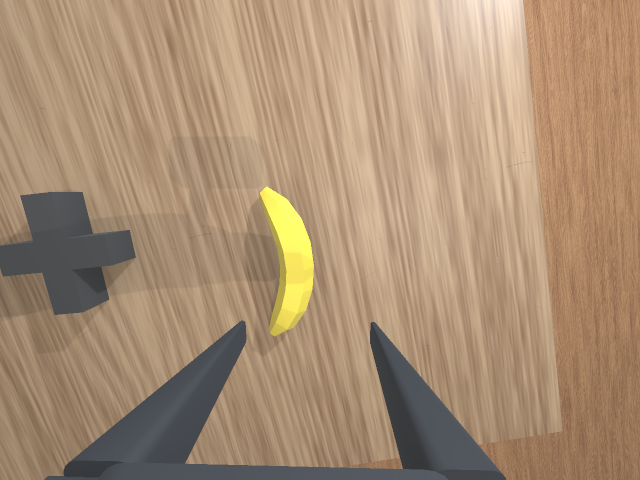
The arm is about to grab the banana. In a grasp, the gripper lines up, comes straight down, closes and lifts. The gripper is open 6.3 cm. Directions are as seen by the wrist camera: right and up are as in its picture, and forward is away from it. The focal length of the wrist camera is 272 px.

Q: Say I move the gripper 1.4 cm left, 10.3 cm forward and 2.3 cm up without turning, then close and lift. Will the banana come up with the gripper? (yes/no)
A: yes
